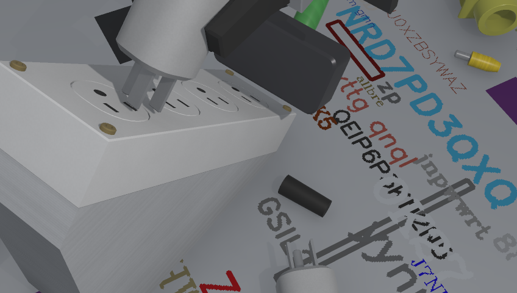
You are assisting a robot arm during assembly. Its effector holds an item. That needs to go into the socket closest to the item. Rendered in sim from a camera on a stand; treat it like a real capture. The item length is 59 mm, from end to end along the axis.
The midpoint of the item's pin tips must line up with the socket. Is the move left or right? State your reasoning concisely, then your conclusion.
Leading end at (135, 100), socket at (111, 100)
Gap along the axis ≈ 2.9 mm
Pushed straight in, it lands at (132, 106)
Its miss has a component of 22.2 px right
Scale that way ≈ 2.6 px/mm
Offset = 22.2 / 2.6 = 8.5 mm
=> left

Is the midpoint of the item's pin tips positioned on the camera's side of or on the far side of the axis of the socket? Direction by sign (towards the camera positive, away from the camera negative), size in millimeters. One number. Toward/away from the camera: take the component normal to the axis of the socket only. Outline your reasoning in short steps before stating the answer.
Leading end at (135, 100), socket at (111, 100)
Gap along the axis ≈ 2.9 mm
Pushed straight in, it lands at (132, 106)
Its miss has a component of 2.8 px away from the camera
Scale that way ≈ 0.79 px/mm
Offset = 2.8 / 0.79 = 3.5 mm
=> -3.5

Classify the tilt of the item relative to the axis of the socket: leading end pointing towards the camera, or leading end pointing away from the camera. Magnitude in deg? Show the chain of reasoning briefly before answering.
If it were straight, the item would be seen about 73° from end-on
It's seen about 73° from end-on
Its rear end leans 73 - 73 = 0°
=> 0 degrees

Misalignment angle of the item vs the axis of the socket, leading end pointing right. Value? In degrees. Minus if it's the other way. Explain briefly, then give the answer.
Leading end at (135, 100)
30 mm back along its center line: (168, 33)
If it were straight, that would be at (166, 33)
The difference has a component of 1.8 px right
At about 2.65 px/mm, that's 1.8 / 2.65 = 0.7 mm
Its rear end leans asin(0.7 / 30) = 1° that way, so its leading end points left
=> -1

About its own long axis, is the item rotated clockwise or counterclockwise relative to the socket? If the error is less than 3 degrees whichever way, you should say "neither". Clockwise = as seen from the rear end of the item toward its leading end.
clockwise
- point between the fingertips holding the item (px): (173, 20)
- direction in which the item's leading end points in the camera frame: [-0.48, 0.84, 0.25]
